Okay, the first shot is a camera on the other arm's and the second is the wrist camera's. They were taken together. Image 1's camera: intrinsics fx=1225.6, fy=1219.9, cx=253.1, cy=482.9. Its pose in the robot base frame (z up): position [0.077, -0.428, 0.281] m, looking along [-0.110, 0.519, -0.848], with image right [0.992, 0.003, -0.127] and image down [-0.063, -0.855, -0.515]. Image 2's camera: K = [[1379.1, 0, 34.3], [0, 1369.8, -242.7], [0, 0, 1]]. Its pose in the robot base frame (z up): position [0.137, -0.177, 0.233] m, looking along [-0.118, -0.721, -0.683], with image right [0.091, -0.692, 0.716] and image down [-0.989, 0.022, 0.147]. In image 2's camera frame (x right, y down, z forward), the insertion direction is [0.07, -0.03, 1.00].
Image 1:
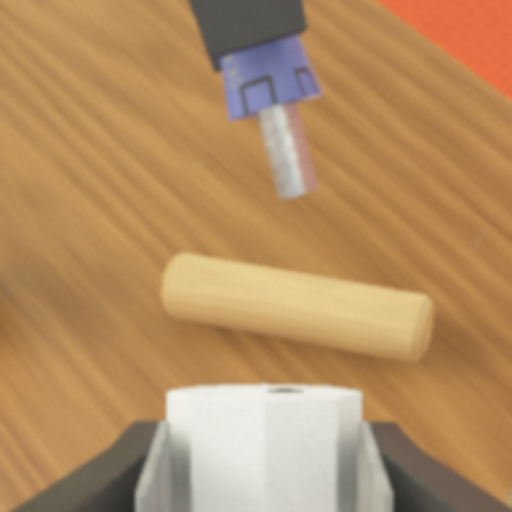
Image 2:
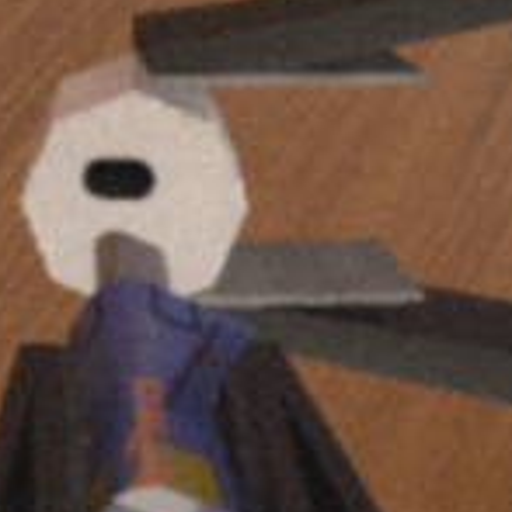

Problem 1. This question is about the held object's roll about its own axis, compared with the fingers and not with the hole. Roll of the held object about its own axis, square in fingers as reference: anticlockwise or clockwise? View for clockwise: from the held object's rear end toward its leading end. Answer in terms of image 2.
Clockwise
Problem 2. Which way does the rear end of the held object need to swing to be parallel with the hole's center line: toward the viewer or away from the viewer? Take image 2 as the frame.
Toward
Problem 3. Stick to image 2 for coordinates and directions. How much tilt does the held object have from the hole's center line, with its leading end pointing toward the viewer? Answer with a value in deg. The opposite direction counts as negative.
+15.9
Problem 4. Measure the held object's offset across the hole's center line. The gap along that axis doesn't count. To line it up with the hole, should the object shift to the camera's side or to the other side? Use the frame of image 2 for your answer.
the other side
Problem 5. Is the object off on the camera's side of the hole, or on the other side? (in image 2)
the camera's side
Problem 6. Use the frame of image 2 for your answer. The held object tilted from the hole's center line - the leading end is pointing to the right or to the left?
Left
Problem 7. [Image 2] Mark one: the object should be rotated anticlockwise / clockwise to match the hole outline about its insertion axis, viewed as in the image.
anticlockwise
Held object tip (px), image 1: (299, 194)
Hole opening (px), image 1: (285, 390)
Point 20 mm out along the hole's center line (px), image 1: (285, 261)
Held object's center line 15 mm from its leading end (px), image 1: (273, 95)
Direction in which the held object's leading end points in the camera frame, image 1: [0.27, 0.94, 0.22]
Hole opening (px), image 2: (119, 178)
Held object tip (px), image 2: (129, 252)
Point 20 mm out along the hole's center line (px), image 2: (117, 235)
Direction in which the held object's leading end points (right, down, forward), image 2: [-0.01, -0.30, 0.95]
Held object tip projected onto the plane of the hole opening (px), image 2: (129, 164)
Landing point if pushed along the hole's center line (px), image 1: (298, 391)
